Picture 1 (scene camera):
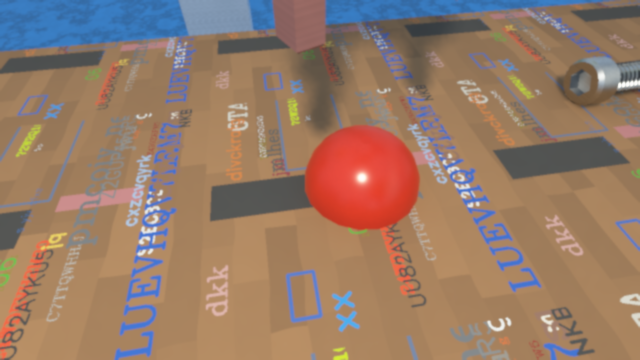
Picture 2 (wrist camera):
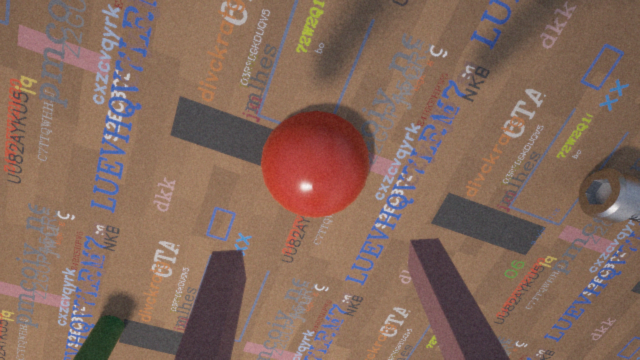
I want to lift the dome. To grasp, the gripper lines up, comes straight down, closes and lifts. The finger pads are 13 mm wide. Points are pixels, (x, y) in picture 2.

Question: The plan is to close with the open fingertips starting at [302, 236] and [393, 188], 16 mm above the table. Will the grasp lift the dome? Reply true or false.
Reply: false
